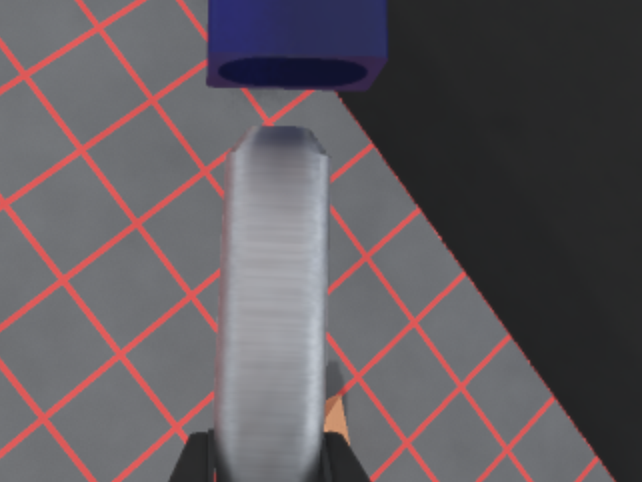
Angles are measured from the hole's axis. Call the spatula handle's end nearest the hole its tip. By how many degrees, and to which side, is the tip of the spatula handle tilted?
2° to the right
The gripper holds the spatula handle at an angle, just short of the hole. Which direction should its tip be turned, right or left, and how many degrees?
Left, 2 degrees
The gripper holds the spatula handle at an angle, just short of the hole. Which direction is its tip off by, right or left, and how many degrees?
Right, 2 degrees
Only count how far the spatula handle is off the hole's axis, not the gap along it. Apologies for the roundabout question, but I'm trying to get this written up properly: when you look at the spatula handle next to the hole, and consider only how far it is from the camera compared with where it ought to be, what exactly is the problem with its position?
It's too far from the camera
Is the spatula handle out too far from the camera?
Yes
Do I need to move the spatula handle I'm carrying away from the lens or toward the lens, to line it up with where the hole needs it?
I need to move it toward the lens.
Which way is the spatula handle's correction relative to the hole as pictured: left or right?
Right
